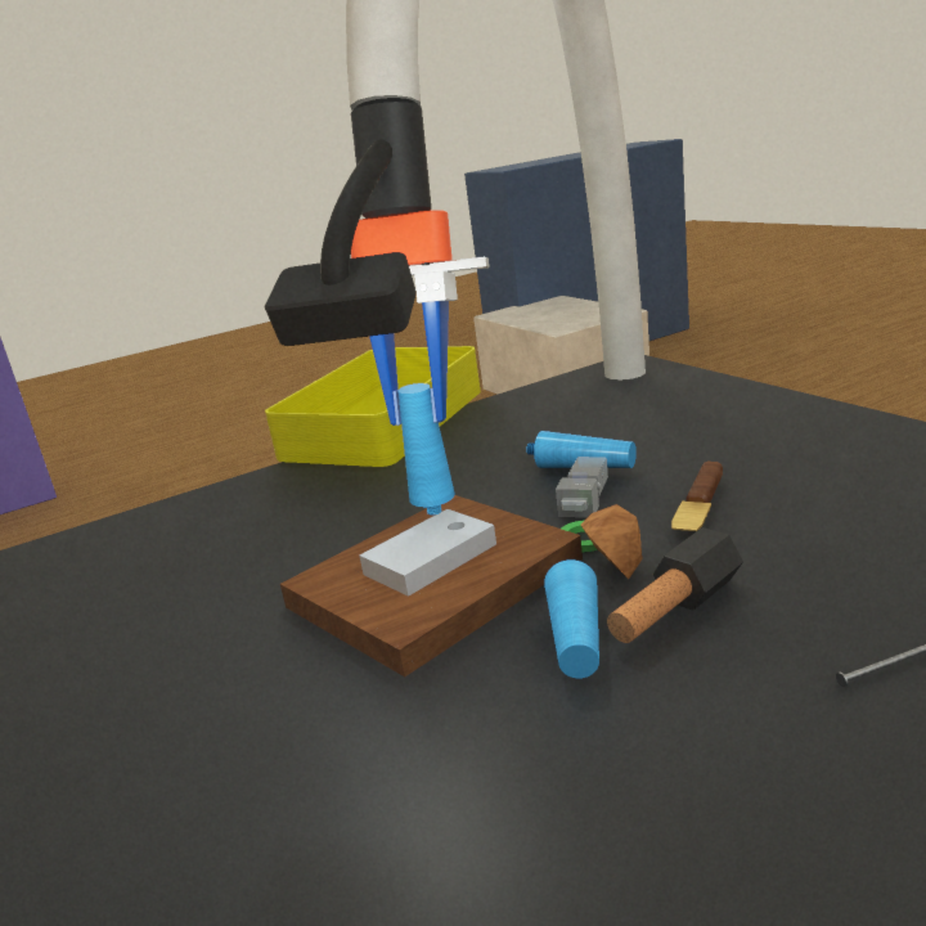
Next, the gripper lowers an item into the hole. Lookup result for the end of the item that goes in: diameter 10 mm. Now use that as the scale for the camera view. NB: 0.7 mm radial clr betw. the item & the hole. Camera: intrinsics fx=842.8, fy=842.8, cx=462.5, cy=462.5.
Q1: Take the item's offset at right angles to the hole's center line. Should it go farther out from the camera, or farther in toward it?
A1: Farther in toward the camera, 25 mm.
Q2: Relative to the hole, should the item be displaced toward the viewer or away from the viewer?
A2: Toward the viewer
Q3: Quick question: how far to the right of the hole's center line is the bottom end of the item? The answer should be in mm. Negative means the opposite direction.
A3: -12
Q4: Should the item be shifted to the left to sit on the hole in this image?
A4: No
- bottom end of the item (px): [434, 512]
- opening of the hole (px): [456, 526]
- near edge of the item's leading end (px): [435, 515]
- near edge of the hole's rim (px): [456, 529]
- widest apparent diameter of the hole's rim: 18 px
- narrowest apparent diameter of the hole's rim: 8 px
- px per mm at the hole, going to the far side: 0.7
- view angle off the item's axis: 65°
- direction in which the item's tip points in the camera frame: [0.14, 0.92, 0.38]
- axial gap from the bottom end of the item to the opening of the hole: 0 mm
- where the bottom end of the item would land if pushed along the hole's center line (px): [434, 512]
